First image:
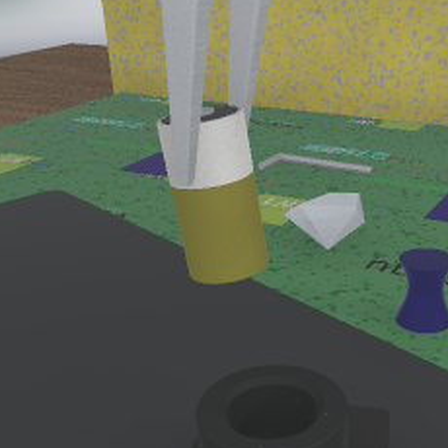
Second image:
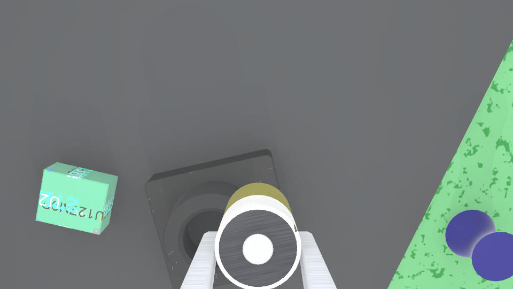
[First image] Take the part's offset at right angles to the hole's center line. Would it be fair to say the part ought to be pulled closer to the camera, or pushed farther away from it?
pulled

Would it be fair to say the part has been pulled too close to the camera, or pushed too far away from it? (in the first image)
pushed

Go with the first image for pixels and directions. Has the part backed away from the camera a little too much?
Yes

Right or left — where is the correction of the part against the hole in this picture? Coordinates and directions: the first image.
Right

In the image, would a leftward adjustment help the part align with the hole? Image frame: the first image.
No

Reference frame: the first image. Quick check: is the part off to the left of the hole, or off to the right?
It's off to the left.

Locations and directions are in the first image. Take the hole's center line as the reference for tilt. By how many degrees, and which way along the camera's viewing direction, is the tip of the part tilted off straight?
3° toward the camera

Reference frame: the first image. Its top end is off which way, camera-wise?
Away from the camera.

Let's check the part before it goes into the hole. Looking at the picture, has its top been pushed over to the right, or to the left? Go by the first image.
Left

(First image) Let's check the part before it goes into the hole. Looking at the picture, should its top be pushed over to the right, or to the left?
Right
